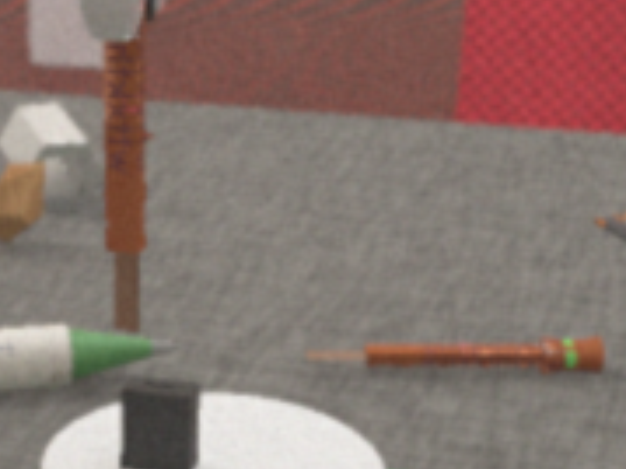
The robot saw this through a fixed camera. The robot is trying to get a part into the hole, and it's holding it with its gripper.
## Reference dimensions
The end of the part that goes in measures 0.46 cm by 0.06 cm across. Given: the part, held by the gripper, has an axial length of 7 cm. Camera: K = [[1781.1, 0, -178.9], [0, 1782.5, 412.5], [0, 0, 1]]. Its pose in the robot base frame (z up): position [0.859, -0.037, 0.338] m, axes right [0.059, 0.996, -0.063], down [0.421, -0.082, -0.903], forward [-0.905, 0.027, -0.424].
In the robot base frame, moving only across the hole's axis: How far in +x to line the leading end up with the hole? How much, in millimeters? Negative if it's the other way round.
0.8

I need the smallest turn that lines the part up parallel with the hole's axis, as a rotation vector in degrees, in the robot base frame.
[-1, 1, 0]

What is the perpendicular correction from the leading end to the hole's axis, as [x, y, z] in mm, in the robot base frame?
[0.8, 5.8, 0.0]

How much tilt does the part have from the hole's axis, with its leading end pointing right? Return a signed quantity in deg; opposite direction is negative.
1.0

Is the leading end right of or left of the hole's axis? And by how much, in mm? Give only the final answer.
left, 5.8 mm

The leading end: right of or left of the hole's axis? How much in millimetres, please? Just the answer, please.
left, 5.8 mm

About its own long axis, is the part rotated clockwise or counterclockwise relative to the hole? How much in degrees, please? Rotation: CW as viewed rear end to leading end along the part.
Hard to tell from this view: somewhere between 54.0 degrees clockwise and 4.0 degrees counterclockwise. I'd look again from closer, or from another side.

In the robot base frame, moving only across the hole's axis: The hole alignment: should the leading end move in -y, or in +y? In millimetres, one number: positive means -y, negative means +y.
-5.8
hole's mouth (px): (160, 385)
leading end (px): (126, 330)
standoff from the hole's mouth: 10.1 mm
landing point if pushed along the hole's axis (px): (125, 386)
